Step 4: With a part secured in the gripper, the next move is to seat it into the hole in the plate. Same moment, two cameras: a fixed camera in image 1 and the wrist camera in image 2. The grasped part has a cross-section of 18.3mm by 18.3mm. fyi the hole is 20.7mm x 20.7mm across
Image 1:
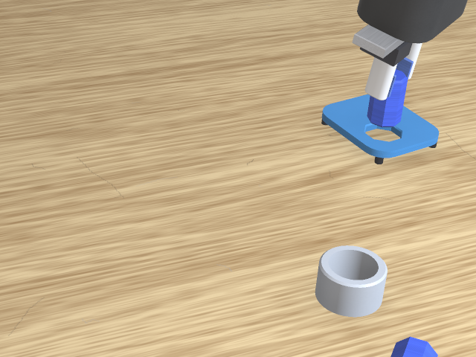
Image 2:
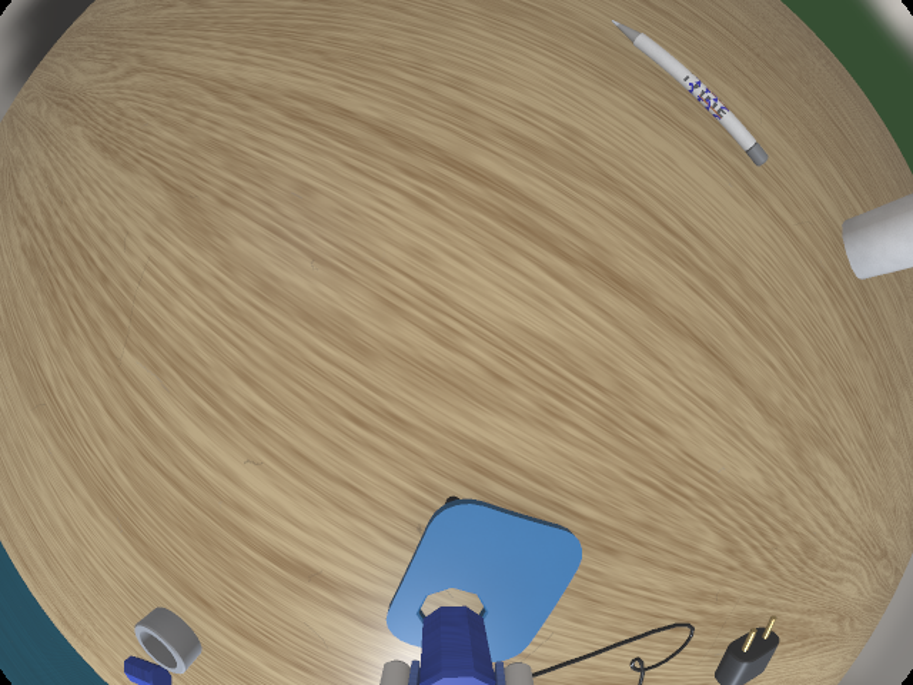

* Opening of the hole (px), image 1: [383, 131]
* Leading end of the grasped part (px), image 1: [383, 120]
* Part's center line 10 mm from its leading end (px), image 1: [385, 105]
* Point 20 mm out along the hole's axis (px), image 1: [388, 101]
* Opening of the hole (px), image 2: [452, 613]
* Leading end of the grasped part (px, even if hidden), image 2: [453, 624]
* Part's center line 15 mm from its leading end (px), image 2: [455, 656]
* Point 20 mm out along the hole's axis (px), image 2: [455, 653]
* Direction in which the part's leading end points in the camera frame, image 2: [-0.05, 0.08, 1.00]
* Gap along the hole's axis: 7 mm
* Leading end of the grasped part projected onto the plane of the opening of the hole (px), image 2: [452, 611]
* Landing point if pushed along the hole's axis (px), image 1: [381, 130]
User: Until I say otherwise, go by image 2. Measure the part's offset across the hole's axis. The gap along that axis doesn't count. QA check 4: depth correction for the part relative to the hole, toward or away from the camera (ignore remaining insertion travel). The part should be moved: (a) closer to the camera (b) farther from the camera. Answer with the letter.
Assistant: b
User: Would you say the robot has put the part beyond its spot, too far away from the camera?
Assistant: No
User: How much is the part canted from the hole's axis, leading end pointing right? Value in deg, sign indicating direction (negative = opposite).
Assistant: 0
